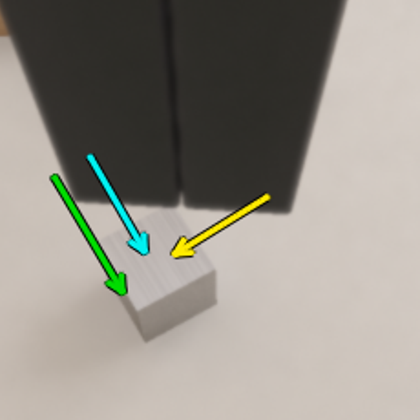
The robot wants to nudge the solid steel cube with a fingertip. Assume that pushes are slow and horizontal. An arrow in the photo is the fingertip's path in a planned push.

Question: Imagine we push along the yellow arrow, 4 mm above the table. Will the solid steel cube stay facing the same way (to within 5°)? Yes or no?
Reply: No
